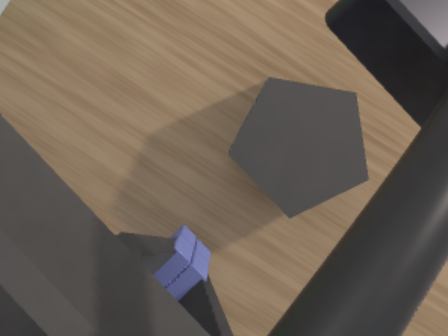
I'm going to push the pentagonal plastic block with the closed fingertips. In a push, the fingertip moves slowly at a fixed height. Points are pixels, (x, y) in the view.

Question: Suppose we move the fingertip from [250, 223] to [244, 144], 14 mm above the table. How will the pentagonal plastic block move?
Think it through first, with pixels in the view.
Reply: In the view, it goes mostly up.
The center of mass is at [298, 142].
The push's line passes left of the center of mass.
Pushing up, left of the center of mass, turns it clockwise.
Answer: It slides, and turns clockwise by about 15° (seen from above).
